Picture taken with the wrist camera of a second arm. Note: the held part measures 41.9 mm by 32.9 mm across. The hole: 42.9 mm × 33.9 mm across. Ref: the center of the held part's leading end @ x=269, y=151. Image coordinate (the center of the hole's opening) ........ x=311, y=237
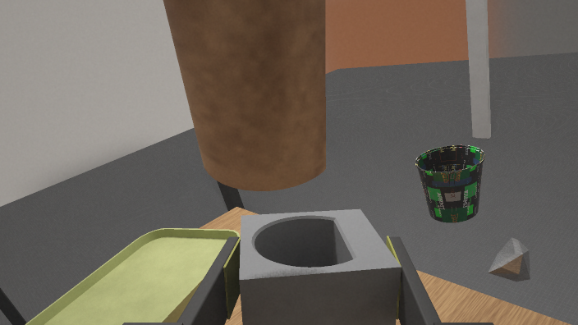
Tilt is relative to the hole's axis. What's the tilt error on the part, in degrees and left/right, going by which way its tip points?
2.5° right

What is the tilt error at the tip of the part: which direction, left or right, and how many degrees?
Right, 2.5°

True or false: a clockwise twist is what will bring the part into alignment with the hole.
True

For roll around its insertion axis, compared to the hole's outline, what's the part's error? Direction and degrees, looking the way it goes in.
Counterclockwise 16.0°

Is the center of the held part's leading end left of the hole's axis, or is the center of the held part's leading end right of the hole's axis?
left

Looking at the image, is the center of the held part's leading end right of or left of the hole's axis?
left

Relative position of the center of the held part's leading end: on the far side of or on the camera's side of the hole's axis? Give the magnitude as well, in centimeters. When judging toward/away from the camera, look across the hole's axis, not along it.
1.05 cm to the camera's side

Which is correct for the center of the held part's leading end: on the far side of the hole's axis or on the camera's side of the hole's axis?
camera's side

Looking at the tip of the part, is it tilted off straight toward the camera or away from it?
Away

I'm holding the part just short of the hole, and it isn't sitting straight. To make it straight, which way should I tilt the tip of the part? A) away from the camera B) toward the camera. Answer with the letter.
B

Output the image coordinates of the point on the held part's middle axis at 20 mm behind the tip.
x=262, y=92

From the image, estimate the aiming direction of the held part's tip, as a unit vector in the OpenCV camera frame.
[0.01, 0.75, 0.66]

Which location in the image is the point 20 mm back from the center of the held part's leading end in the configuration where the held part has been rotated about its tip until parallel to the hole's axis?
x=266, y=86

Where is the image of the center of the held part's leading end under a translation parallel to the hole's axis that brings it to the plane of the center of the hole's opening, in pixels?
x=273, y=251
